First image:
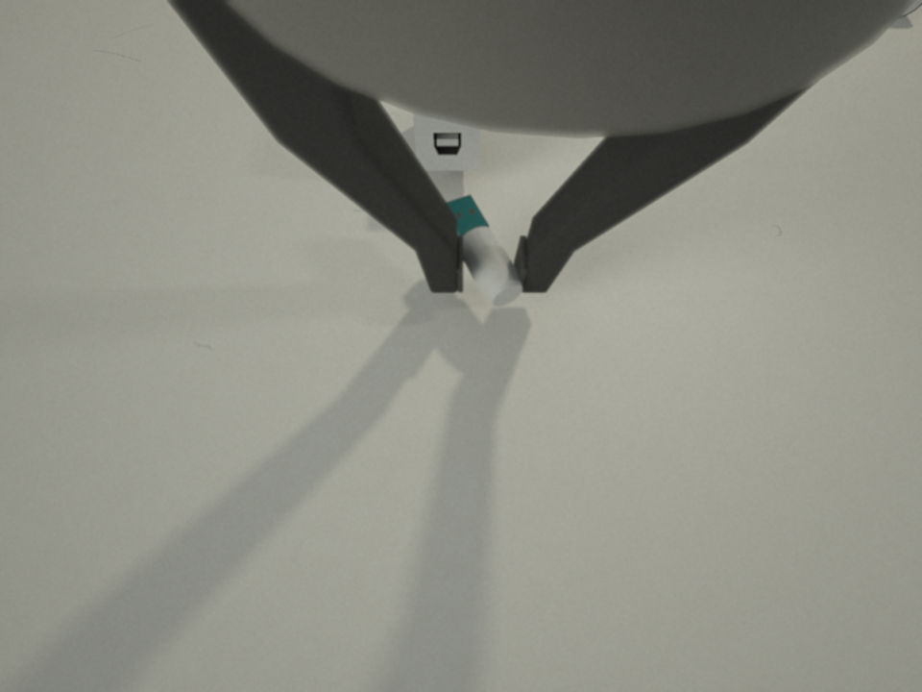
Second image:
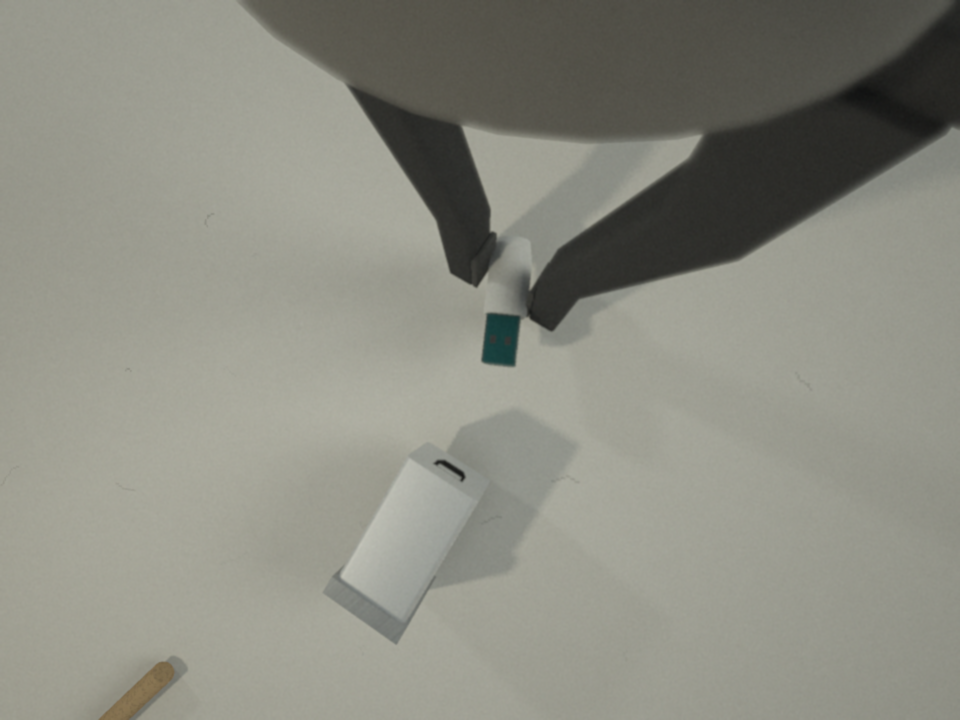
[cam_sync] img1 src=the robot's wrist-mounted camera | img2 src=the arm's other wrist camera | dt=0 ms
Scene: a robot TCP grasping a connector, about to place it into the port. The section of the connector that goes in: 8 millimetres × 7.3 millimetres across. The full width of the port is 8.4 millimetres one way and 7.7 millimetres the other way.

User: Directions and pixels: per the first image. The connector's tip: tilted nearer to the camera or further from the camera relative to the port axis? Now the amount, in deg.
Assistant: 7° nearer
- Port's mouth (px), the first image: x=447, y=144
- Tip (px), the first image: x=456, y=207
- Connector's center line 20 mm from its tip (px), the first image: x=488, y=263
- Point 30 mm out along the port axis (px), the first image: x=445, y=212
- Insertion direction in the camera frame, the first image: [0.00, -0.83, 0.55]
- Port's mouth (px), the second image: x=451, y=469
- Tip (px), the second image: x=499, y=365
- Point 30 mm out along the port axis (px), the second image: x=512, y=364
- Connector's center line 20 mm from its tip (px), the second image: x=508, y=283
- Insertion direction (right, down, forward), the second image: [-0.50, 0.86, 0.11]
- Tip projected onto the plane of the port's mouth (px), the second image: x=441, y=462
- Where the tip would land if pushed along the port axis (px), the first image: x=456, y=144
